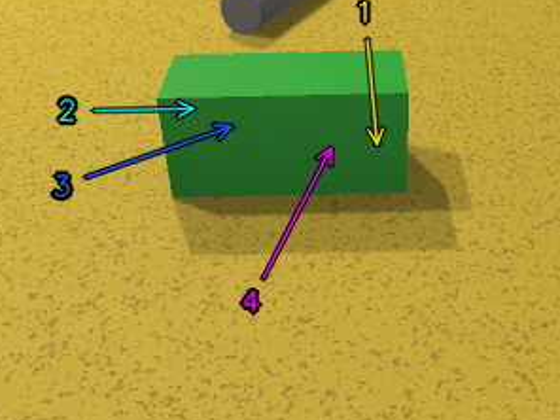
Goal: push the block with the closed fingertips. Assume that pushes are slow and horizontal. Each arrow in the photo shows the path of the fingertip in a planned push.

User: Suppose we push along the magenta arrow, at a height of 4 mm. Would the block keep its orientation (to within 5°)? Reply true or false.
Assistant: false
